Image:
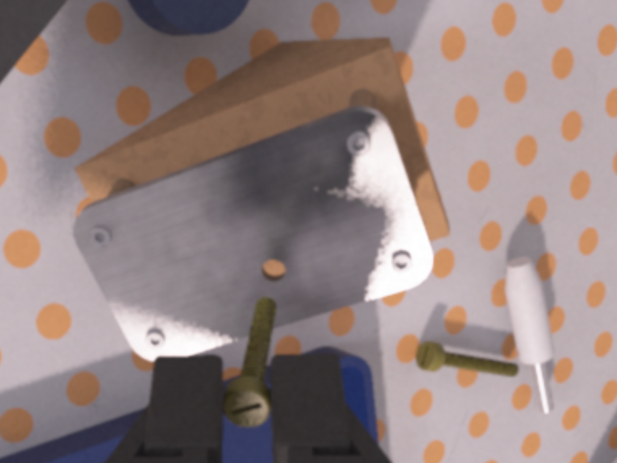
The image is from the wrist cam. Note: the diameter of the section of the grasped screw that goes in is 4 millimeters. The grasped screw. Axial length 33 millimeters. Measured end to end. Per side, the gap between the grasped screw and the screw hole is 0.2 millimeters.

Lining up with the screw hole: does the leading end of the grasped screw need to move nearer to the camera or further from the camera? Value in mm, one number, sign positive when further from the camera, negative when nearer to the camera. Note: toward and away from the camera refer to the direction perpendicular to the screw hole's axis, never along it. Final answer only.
-3.2
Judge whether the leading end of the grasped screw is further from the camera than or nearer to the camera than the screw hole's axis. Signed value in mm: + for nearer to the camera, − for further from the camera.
-3.2
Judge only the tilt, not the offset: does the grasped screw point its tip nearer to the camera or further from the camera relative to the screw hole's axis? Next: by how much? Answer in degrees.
0.0 degrees
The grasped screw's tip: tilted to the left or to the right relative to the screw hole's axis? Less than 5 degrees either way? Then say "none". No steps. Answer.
none
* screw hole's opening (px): (273, 270)
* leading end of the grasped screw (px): (266, 305)
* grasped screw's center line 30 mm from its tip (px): (247, 399)
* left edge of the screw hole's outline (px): (261, 268)
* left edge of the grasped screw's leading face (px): (255, 303)
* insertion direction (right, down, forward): [0.12, -0.59, 0.80]
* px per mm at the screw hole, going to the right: 5.4
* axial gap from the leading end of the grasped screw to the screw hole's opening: 7.6 mm
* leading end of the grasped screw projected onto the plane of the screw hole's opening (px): (270, 285)
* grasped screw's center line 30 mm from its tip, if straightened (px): (247, 399)
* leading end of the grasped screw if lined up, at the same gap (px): (269, 290)
